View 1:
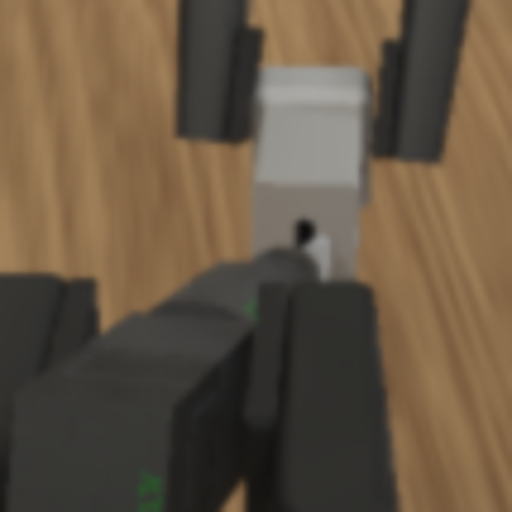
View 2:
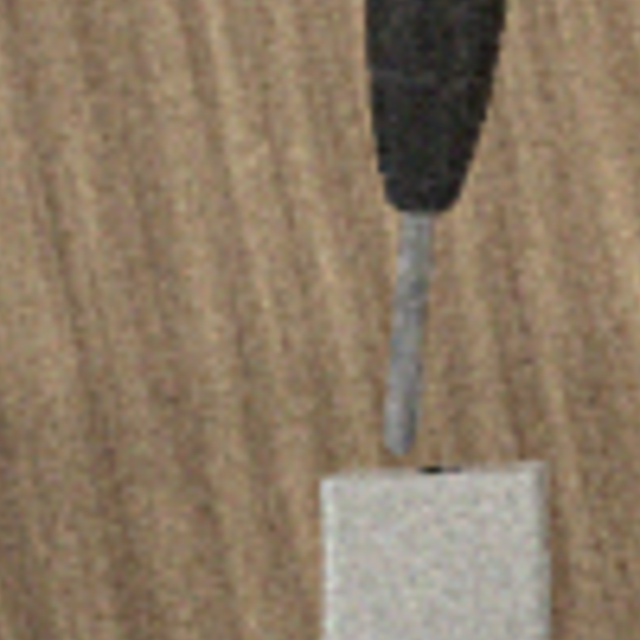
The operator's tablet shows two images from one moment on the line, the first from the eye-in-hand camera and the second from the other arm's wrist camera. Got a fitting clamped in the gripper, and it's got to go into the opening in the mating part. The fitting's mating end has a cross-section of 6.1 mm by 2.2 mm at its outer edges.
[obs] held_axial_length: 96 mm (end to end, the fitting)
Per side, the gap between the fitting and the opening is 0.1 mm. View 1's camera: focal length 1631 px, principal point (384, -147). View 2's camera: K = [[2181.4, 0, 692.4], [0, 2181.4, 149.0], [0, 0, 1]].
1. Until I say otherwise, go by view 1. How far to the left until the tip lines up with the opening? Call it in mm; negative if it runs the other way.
2.4
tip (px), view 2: (401, 434)
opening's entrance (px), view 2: (440, 469)
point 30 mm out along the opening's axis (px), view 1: (289, 417)
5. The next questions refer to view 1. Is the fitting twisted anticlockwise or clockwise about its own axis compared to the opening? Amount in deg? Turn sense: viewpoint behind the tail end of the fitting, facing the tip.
Unclear from this view: probably between 11.0 deg clockwise and 17.0 deg anticlockwise. I'd look again from closer, or from another side.
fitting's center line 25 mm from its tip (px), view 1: (286, 295)
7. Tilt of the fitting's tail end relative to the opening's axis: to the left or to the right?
left
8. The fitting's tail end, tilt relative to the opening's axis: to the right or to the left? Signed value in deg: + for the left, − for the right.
8.7
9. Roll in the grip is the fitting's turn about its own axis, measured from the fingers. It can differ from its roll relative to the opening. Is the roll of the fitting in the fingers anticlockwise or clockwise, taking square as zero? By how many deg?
Unclear from this view: somewhere between 21.0 deg clockwise and 7.0 deg anticlockwise. I'd look again from closer, or from another side.
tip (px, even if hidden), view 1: (322, 258)
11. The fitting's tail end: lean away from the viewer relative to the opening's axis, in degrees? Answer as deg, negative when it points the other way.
-29.0
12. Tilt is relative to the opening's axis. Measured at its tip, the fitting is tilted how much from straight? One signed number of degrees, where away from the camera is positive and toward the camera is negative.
+29.0°
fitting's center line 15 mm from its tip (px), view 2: (419, 218)
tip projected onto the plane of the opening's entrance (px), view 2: (402, 470)
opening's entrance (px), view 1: (304, 240)
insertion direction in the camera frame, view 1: [0.01, -0.41, 0.91]
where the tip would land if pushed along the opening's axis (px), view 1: (323, 247)
